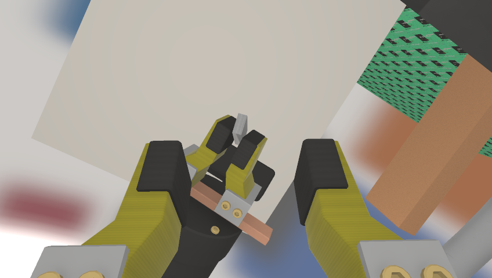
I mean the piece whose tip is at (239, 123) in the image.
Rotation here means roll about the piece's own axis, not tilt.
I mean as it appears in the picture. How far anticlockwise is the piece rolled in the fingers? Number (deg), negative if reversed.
16
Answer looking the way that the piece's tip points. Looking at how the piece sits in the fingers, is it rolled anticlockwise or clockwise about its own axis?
clockwise
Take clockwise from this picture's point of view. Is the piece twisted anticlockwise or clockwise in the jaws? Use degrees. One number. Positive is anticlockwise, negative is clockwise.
16
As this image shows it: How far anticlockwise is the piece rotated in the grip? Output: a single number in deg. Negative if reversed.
16
